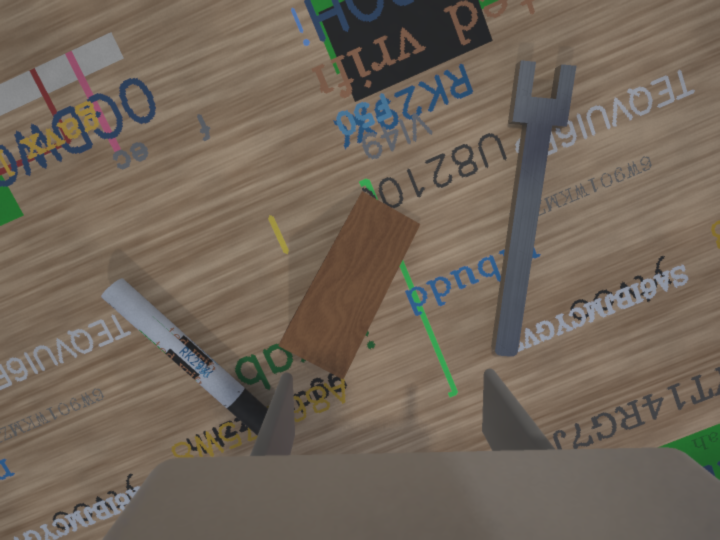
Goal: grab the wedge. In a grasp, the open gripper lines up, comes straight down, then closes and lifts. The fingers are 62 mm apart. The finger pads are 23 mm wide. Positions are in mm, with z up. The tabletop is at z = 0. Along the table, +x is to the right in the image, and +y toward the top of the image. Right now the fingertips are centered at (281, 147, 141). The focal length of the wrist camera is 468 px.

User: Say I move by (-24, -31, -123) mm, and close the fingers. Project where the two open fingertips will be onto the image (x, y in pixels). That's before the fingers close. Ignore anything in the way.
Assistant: (280, 360) and (384, 358)

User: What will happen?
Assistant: It slips out as the fingers close.

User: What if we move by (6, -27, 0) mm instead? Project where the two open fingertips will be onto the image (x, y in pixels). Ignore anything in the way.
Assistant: (314, 478) and (496, 474)

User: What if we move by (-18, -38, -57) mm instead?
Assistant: (273, 426) and (407, 423)
